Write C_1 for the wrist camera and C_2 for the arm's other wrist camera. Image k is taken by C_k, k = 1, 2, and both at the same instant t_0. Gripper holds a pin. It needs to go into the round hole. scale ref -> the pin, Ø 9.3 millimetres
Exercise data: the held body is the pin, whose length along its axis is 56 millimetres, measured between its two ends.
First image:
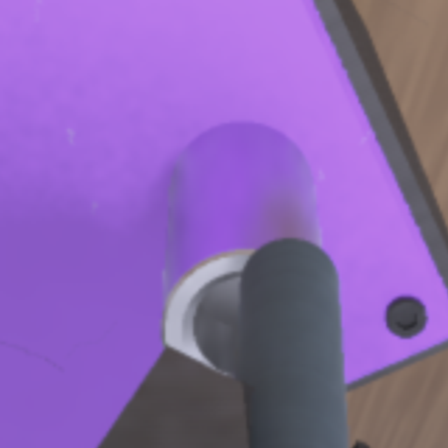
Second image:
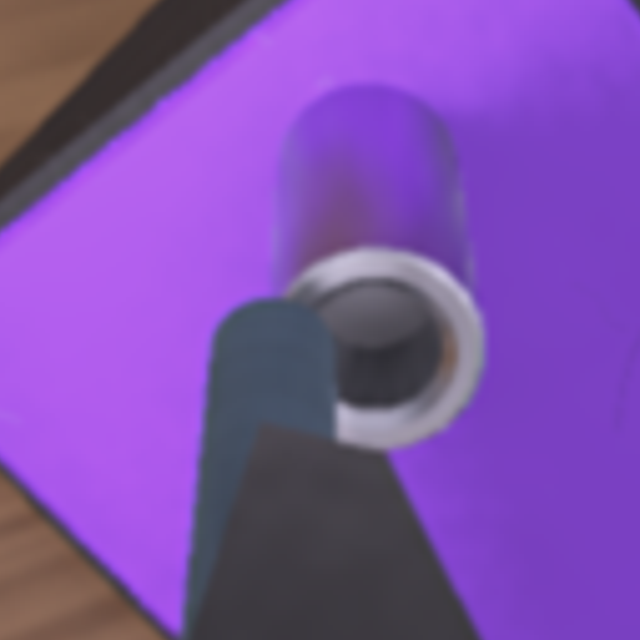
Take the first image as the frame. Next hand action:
Shift the pin 4 mm left and 7 mm away from the camera. Then guide it straight in.
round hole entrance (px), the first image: (246, 331)
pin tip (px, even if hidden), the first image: (289, 280)
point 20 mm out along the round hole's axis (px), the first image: (249, 419)
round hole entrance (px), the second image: (374, 355)
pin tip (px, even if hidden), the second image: (272, 347)
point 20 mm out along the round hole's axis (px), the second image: (379, 475)
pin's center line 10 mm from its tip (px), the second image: (269, 409)
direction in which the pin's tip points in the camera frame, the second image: [-0.01, -0.52, 0.85]
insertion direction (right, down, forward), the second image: [0.00, -0.49, 0.87]
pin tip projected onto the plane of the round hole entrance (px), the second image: (274, 326)
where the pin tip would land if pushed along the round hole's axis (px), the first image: (288, 265)
